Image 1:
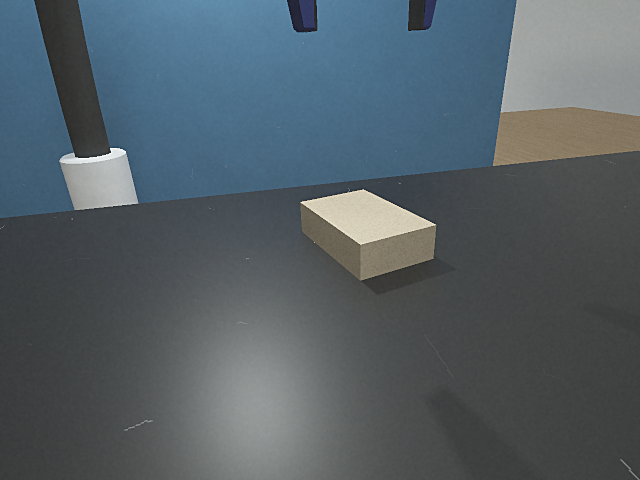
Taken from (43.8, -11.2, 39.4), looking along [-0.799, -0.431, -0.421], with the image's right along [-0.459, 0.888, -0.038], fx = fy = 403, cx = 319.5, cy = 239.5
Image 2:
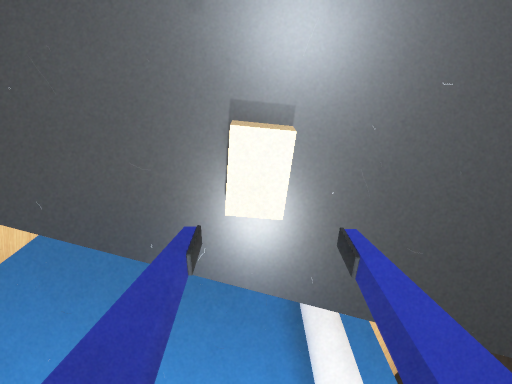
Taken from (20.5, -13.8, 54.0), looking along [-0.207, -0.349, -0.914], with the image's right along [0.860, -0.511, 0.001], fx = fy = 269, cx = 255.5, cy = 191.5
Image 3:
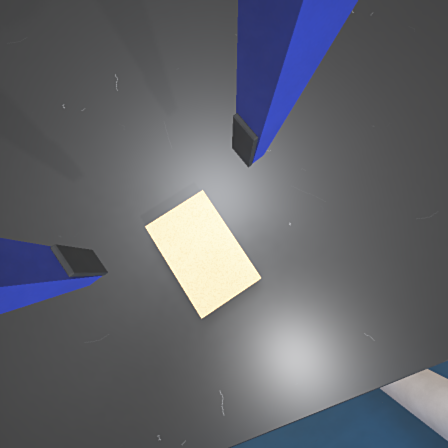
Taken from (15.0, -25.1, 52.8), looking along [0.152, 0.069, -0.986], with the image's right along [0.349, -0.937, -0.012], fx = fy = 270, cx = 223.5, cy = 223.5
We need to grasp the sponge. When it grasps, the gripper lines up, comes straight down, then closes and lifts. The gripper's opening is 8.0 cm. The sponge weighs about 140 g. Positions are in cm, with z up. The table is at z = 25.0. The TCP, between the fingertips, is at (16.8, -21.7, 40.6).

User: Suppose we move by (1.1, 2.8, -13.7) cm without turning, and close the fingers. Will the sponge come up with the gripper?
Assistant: Yes.
